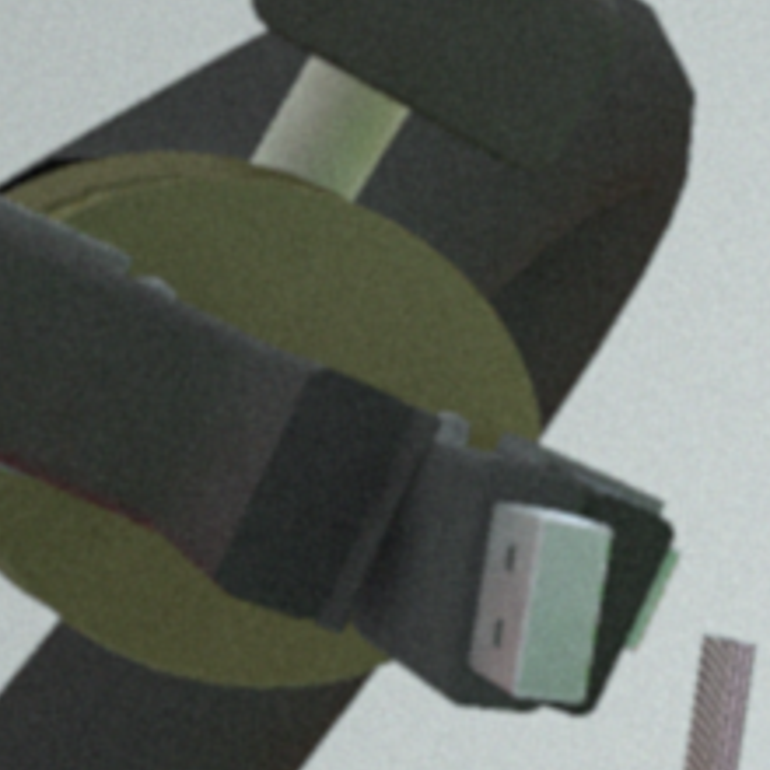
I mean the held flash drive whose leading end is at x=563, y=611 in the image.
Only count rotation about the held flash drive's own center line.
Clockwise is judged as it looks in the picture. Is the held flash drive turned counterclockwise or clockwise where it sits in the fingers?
Counterclockwise

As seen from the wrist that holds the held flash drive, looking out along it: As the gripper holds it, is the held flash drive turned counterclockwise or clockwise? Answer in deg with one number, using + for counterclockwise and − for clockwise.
-14

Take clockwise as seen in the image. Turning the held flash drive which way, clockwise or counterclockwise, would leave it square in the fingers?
Clockwise
